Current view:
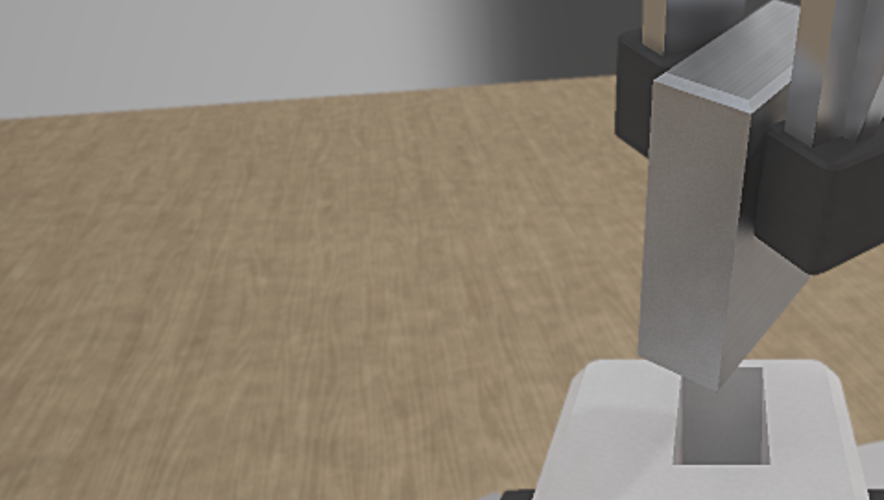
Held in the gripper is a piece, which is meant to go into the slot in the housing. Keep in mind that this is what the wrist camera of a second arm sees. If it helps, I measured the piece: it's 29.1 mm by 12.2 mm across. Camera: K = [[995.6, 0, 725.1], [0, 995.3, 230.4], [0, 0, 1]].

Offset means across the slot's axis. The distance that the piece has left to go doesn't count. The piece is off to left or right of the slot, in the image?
Right
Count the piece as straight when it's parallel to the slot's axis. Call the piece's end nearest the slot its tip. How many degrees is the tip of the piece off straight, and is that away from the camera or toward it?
18°, away from the camera
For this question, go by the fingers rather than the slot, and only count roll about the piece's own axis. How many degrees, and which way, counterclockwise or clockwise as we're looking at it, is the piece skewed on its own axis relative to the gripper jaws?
21 degrees counterclockwise
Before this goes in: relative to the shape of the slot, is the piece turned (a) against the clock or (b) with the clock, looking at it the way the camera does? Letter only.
b
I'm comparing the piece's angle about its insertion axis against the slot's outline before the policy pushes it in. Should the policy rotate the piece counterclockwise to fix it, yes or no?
Yes.
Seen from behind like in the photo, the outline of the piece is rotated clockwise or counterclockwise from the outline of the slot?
clockwise
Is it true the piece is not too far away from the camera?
No
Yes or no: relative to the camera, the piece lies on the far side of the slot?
Yes
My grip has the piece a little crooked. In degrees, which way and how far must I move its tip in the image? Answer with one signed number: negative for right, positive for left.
-5°
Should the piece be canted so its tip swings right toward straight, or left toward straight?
Right
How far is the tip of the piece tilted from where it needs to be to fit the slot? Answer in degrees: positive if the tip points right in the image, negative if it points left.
-5°
